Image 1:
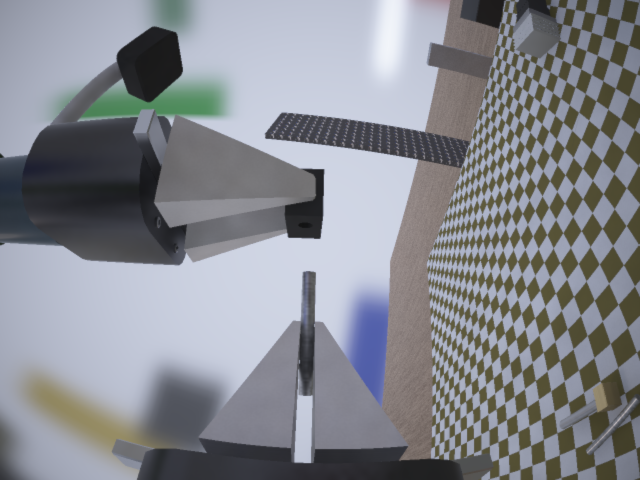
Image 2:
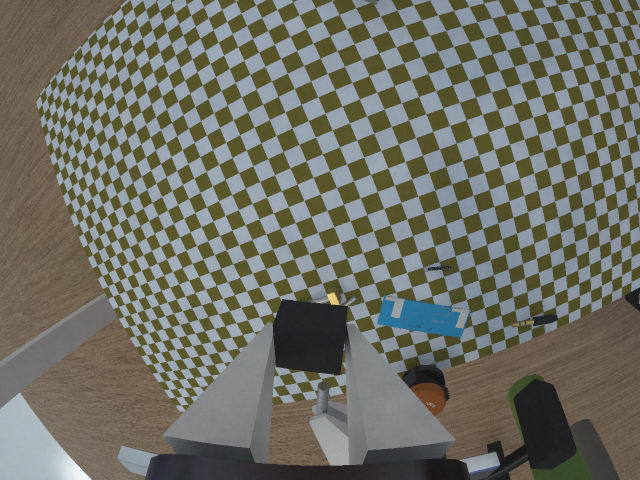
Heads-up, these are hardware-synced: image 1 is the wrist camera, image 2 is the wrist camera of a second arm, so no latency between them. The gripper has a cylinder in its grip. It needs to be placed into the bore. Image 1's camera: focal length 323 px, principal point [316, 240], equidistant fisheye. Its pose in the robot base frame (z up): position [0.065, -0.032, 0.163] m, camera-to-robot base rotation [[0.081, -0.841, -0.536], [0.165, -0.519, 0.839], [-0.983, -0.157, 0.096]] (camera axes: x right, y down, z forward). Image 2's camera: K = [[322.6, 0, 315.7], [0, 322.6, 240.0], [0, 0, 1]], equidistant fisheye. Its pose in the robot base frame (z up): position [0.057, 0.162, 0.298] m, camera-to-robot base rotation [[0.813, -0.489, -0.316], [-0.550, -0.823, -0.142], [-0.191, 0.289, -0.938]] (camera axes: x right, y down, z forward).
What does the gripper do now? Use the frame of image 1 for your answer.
Move the cylinder 2.6 mm left and 3.2 mm farther from the camera. Then push it straight in.

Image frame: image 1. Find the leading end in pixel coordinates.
[309, 272]

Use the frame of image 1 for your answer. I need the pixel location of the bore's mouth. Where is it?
[305, 225]

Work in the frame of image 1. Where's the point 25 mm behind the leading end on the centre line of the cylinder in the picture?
[307, 330]

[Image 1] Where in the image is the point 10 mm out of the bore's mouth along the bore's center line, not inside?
[304, 245]

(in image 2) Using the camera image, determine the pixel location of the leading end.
[323, 385]

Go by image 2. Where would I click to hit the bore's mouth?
[318, 357]

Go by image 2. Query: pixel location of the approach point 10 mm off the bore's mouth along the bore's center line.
[317, 371]

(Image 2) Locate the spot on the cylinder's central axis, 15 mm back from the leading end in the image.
[322, 402]

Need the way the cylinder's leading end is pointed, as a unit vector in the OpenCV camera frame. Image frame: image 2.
[0.03, -0.89, -0.45]

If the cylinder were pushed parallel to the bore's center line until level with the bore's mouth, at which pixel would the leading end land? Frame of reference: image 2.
[326, 354]

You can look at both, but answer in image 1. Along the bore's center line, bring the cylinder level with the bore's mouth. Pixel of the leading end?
[311, 222]

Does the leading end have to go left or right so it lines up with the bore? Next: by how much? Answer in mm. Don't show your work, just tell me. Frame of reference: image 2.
3.3 mm left

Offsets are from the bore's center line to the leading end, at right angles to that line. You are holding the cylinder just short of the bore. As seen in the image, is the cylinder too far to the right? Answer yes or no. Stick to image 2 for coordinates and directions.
Yes
